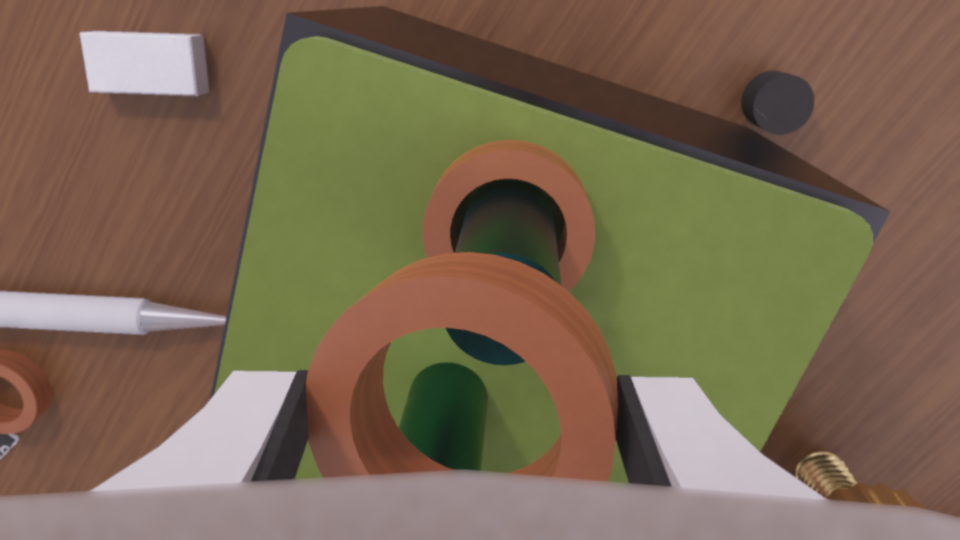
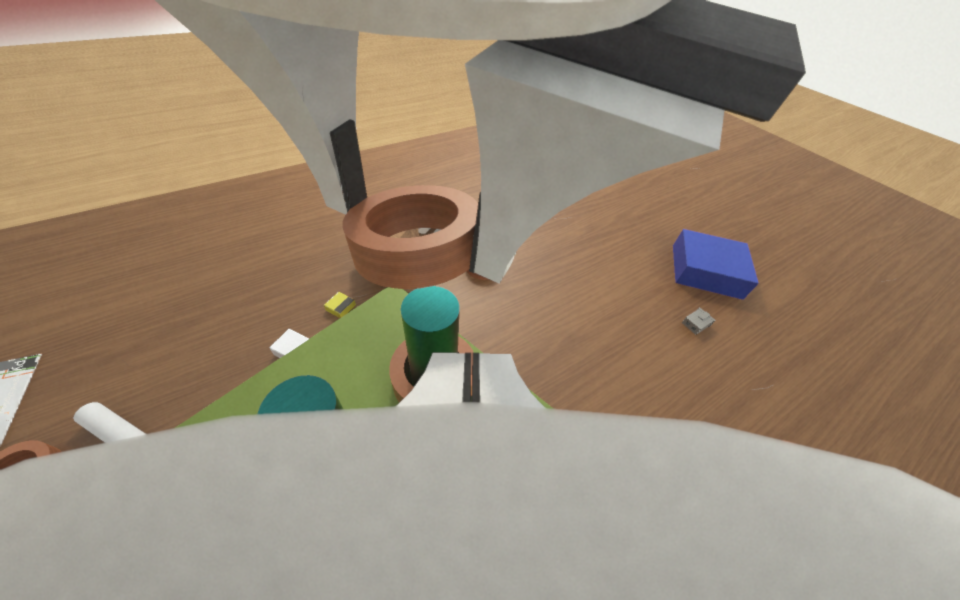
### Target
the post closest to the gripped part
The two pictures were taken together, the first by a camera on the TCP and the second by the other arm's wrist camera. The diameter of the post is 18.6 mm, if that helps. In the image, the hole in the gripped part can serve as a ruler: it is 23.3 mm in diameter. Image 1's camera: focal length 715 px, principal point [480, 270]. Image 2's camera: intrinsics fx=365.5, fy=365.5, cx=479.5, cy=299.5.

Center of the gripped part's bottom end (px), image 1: [474, 389]
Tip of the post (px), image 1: [502, 311]
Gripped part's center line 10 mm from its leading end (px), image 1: [454, 427]
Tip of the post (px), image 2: [430, 307]
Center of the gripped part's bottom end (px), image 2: [418, 249]
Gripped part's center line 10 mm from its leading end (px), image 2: [412, 216]
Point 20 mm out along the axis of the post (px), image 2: [427, 261]
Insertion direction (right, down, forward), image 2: [-0.07, 0.64, 0.76]
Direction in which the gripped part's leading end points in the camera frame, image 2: [0.03, 0.75, 0.66]
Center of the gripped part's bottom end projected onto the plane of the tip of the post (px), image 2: [422, 304]
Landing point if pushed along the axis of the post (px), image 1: [484, 310]
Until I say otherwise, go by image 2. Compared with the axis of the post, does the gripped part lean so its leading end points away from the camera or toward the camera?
Toward
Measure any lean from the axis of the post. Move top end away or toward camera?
toward
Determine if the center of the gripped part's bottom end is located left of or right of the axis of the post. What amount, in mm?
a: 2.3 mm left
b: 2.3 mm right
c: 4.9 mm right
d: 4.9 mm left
a
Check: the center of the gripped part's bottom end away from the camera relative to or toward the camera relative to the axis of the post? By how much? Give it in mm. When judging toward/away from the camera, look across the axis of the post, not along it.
1.5 mm away
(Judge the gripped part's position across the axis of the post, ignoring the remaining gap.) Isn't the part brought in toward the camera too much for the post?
No
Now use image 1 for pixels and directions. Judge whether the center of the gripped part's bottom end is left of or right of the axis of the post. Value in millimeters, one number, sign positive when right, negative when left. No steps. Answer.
-2.7
